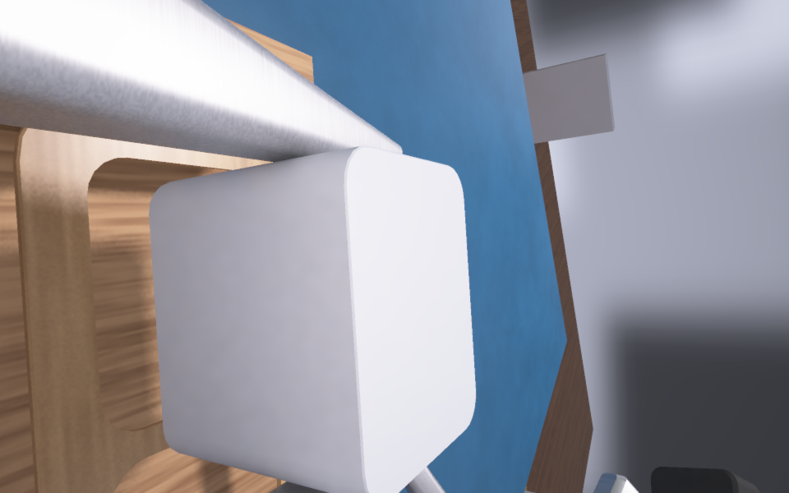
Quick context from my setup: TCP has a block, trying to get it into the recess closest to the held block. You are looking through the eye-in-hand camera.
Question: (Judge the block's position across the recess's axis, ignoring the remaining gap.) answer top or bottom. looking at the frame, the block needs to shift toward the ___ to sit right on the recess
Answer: top
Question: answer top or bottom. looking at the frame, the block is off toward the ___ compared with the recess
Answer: bottom
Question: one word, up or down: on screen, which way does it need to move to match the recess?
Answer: up
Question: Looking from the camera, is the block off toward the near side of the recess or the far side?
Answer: Far side
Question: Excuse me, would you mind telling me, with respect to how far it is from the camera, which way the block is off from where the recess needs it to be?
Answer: Too far from the camera
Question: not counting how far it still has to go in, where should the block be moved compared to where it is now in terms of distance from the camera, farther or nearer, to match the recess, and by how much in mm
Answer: nearer, 1 mm
